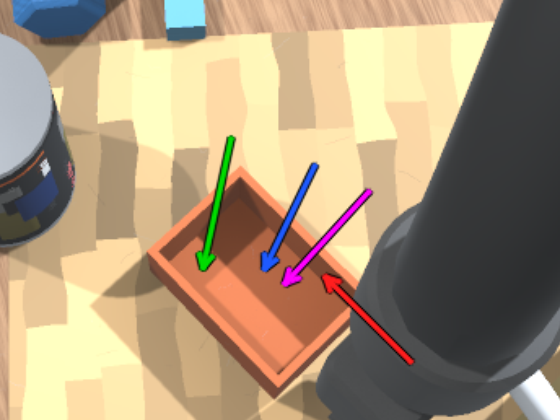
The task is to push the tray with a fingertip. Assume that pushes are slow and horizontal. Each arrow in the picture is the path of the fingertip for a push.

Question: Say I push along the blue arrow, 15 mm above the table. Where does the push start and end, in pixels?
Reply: From (314, 165) to (264, 268)

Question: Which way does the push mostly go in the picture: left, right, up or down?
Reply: down

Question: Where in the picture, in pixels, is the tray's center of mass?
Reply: (256, 284)

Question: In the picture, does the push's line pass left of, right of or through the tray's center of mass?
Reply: Through it

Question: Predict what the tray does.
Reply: It slides along with almost no turn.
